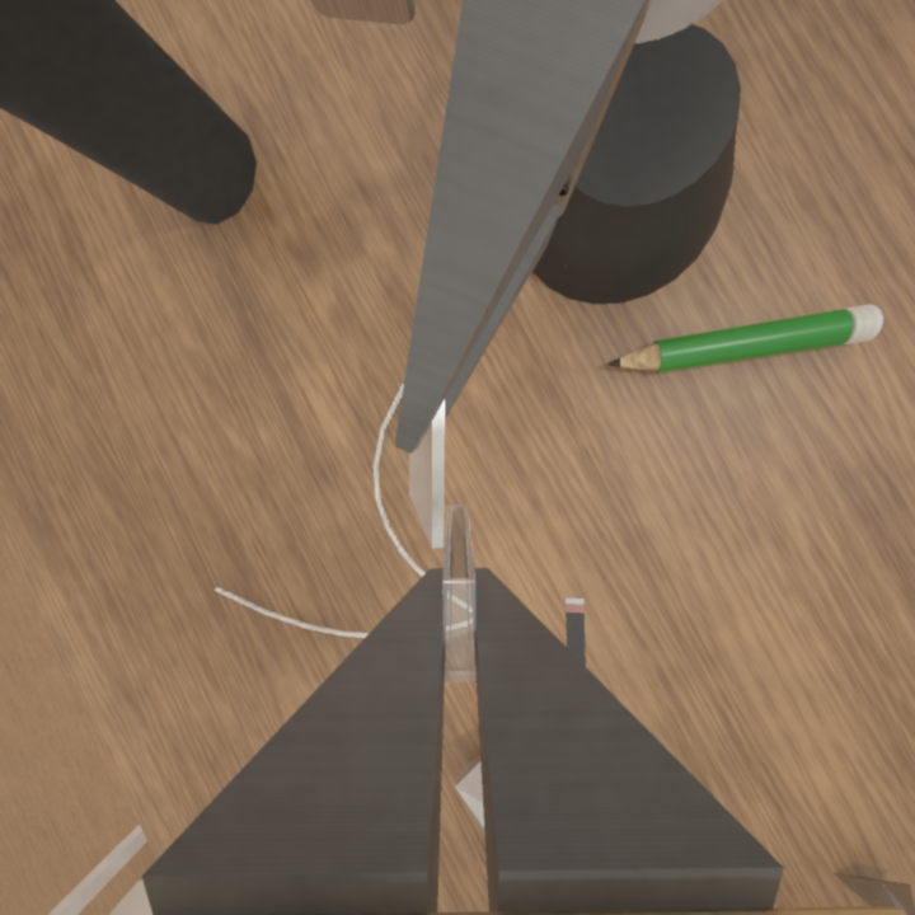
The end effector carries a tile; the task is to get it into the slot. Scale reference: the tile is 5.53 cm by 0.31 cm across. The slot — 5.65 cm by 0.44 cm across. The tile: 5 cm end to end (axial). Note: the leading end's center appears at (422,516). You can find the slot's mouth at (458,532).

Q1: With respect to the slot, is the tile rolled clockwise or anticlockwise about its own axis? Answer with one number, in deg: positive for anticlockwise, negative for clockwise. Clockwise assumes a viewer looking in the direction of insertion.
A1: 13

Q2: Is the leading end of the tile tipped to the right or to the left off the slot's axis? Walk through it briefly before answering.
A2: Leading end at (422,516)
20 mm back along its center line: (422,457)
If it were straight, that would be at (421,457)
The difference has a component of 1.6 px to the right
At about 3.06 px/mm, that's 1.6 / 3.06 = 0.5 mm
Its tail end leans asin(0.5 / 20) = 1° that way, so its leading end points to the left
=> left

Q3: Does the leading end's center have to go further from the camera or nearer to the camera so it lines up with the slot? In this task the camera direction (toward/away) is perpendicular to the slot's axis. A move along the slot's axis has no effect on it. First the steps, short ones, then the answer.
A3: Leading end at (422,516), slot at (458,532)
Gap along the axis ≈ 0.2 mm
Pushed straight in, it lands at (422,517)
Its miss has a component of 16.3 px further from the camera
Scale that way ≈ 1.06 px/mm
Offset = 16.3 / 1.06 = 15.4 mm
=> nearer

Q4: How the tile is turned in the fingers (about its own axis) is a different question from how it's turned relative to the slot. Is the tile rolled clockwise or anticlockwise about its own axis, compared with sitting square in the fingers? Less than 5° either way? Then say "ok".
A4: anticlockwise
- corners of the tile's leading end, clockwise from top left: (409,496), (416,495), (443,548), (431,548)
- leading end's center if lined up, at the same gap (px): (458,531)
